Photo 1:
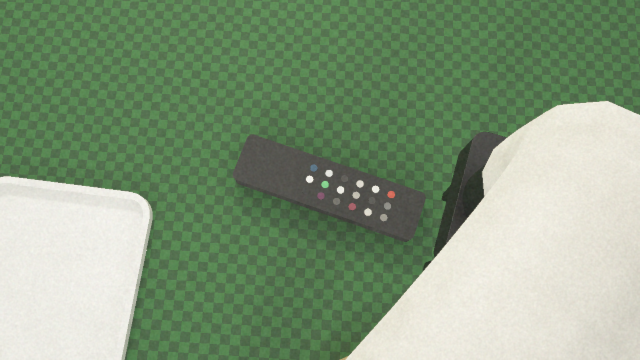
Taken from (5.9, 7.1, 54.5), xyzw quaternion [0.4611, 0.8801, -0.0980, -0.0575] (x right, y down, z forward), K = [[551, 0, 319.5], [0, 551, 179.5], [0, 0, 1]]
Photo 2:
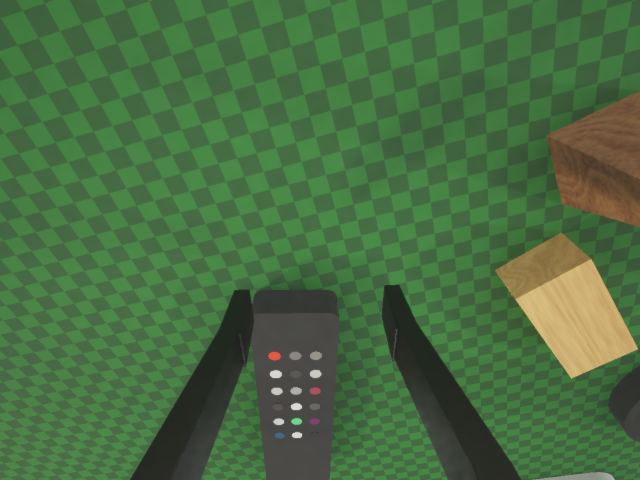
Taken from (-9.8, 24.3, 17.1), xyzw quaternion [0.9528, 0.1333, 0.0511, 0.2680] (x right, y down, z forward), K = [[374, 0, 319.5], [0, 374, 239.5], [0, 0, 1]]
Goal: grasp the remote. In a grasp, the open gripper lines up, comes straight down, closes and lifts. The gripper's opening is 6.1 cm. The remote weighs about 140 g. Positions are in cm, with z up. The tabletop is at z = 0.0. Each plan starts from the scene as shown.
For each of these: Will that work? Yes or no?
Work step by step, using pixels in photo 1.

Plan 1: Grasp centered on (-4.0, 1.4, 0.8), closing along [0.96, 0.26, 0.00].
Open fingertips: (313, 218) and (333, 162)
Their height above the table: 0.8 cm
Way in: clear.
The fingers overlap it by 1.2 cm from their tips.
Width at the pads: 4.8 cm
Once gripped, the pads press on it head-on.
Weight: about 140 g
Center of mass: (328, 188), 0.4 cm horizontally from the middle of where it's gripped
The pads can hold that.
Answer: Yes

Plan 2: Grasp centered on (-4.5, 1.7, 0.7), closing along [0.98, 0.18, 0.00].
Open fingertips: (316, 214) and (341, 160)
Their height above the table: 0.7 cm
Way in: clear.
The fingers overlap it by 1.3 cm from their tips.
Width at the pads: 5.0 cm
Once gripped, the pads press on it about 5° from head-on.
Weight: about 140 g
Center of mass: (328, 188), 0.1 cm horizontally from the middle of where it's gripped
The pads can hold that.
Answer: Yes

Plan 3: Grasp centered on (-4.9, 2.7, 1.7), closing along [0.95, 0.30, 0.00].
Open fingertips: (331, 217) and (348, 159)
Their height above the table: 1.7 cm
Way in: clear.
The fingers overlap it by 0.3 cm from their tips.
Width at the pads: 4.9 cm
Once gripped, the pads press on it head-on.
Weight: about 140 g
Center of mass: (328, 188), 1.1 cm horizontally from the middle of where it's gripped
The pads can hold that.
Answer: Yes
